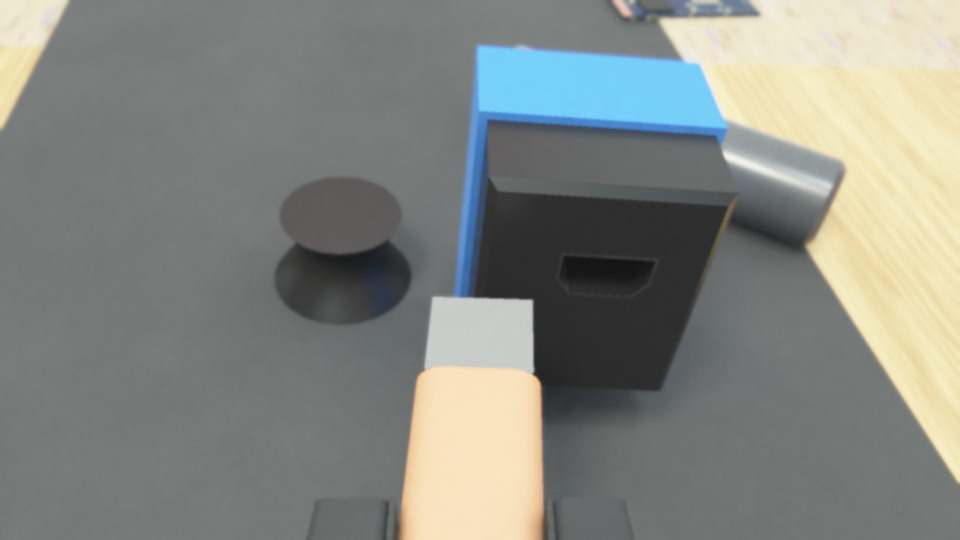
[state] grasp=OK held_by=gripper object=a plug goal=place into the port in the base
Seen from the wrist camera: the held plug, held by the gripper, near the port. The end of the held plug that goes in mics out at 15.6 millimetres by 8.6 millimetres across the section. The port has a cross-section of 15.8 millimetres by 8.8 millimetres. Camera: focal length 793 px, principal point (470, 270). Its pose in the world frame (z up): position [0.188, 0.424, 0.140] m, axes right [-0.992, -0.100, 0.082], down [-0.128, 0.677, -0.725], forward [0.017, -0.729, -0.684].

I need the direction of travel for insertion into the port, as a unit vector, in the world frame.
[0.10, -0.99, 0.00]
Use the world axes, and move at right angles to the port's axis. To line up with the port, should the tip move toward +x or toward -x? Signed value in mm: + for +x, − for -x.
-21.4
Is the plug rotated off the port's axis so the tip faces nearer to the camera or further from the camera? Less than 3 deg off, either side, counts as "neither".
neither
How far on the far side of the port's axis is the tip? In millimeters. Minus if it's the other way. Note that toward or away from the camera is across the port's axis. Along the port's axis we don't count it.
-5.0
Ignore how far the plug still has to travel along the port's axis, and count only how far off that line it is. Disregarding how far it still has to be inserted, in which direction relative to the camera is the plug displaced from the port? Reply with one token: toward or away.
toward
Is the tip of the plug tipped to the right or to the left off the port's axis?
Right
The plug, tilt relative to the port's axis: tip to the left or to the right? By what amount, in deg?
2.6 deg right
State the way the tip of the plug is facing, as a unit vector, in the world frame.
[0.05, -1.00, 0.00]
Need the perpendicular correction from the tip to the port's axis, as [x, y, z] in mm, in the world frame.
[-21.4, -2.2, -0.5]
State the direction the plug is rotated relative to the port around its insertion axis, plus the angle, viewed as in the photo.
counterclockwise, 4.7°
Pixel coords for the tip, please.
(482, 316)
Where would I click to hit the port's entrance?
(604, 276)
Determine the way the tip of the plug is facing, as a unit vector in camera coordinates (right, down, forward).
[0.05, -0.68, 0.73]
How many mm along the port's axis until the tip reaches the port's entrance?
11.5 mm
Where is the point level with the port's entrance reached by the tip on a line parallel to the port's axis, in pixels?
(481, 267)
